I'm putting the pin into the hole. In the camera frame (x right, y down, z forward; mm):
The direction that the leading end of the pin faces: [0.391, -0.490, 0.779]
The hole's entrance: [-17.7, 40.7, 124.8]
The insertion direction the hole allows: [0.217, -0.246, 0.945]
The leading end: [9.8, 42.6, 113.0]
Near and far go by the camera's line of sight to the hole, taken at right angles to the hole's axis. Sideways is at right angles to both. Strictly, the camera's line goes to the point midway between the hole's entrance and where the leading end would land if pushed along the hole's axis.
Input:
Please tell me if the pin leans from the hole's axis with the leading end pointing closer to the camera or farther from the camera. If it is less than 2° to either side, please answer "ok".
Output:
closer
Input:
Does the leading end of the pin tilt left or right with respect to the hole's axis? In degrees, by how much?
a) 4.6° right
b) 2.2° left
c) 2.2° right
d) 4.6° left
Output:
a
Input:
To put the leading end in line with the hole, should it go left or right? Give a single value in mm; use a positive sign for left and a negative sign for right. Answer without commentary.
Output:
27.1
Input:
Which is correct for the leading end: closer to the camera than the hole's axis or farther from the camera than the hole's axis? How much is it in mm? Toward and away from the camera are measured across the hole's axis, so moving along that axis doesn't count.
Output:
closer, 11.4 mm
